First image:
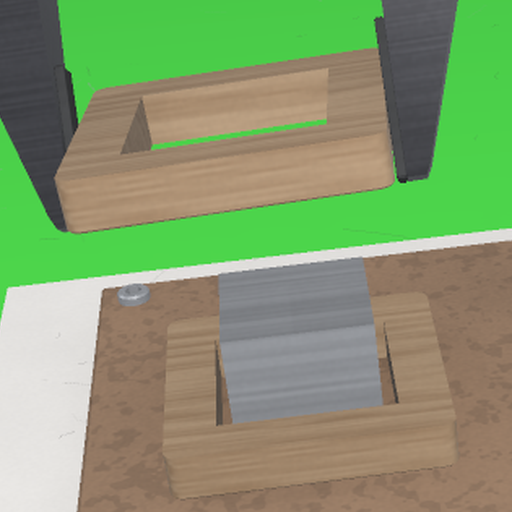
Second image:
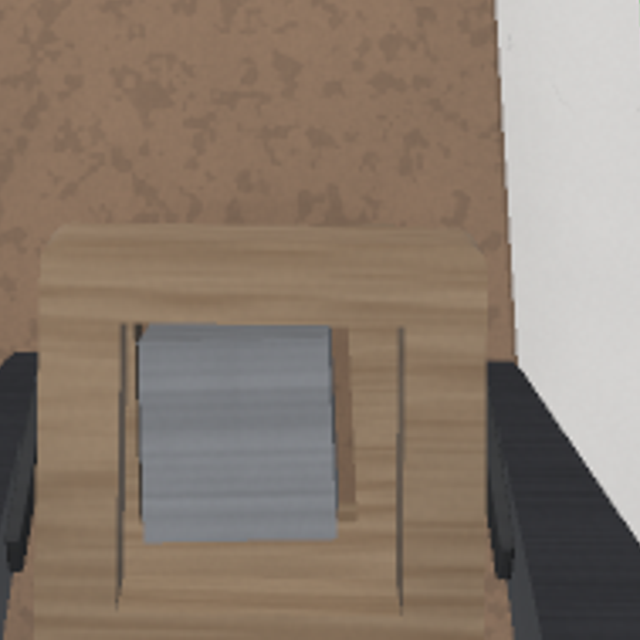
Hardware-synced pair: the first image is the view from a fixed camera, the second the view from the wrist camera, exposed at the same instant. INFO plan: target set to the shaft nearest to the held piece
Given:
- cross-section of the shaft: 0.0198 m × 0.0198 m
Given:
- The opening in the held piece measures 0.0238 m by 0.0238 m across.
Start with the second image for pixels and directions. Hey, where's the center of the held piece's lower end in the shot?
(261, 440)
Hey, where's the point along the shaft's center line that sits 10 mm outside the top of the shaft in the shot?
(228, 470)
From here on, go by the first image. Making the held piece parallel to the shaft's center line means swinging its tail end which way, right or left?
right
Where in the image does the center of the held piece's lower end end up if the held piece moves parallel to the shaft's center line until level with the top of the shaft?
(263, 324)
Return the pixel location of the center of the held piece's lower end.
(239, 160)
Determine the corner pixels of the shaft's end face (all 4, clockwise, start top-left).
(218, 273), (362, 256), (374, 324), (219, 342)
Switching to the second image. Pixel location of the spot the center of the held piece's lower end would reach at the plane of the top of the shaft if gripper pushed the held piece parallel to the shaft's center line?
(274, 375)
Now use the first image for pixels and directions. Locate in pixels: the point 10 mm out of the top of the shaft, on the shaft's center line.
(284, 229)
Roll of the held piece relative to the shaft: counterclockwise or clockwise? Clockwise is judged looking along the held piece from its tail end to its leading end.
clockwise
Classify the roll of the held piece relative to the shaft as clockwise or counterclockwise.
clockwise
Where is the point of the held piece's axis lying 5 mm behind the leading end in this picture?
(231, 120)
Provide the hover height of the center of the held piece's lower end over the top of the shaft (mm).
23 mm
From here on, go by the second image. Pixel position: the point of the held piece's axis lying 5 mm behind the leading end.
(260, 462)
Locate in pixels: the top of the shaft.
(236, 439)
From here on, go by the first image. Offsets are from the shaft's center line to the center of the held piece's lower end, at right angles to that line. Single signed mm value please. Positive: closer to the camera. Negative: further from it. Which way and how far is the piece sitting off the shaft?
6
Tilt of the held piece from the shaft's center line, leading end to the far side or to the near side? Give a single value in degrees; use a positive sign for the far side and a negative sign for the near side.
-5
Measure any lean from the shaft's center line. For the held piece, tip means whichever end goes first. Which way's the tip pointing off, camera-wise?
Toward the camera.
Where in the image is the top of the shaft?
(293, 298)
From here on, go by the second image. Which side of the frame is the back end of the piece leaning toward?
Right
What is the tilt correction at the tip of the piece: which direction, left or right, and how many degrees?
Right, 3°
